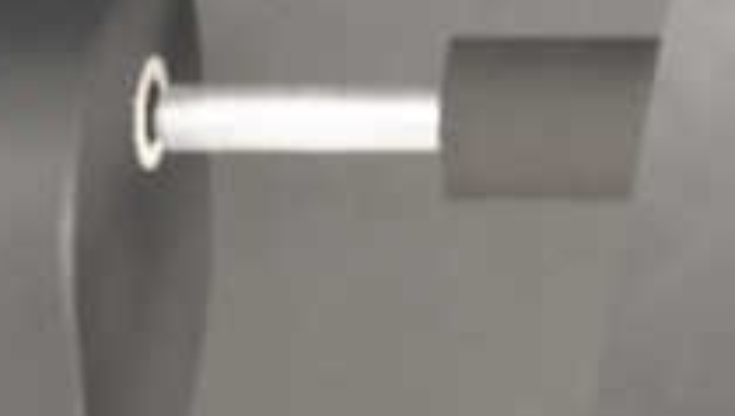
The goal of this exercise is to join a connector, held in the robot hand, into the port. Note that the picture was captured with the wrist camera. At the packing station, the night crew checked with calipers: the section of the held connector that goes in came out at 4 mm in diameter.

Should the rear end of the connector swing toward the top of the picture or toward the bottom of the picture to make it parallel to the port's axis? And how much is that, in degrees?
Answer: 0 degrees
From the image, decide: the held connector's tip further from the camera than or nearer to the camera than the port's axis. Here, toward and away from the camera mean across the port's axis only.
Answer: Nearer
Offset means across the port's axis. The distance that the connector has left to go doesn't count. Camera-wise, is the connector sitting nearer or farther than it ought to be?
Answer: nearer
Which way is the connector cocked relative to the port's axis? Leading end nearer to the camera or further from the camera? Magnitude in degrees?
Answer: 0 degrees
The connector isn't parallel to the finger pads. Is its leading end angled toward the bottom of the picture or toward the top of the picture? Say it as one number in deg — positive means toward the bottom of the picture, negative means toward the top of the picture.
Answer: 0
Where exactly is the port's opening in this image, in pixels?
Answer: (151, 111)
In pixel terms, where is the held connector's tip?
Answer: (161, 117)
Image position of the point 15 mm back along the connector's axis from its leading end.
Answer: (403, 117)
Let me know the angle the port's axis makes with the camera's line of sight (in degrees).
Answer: 76
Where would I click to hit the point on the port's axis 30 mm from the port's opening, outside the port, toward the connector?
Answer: (629, 111)
